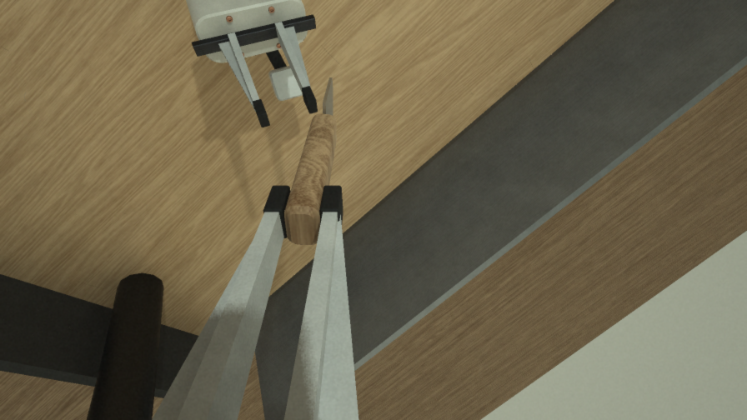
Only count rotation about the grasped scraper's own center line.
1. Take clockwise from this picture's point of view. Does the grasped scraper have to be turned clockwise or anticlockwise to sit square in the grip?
anticlockwise
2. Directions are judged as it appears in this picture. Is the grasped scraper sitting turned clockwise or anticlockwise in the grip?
clockwise
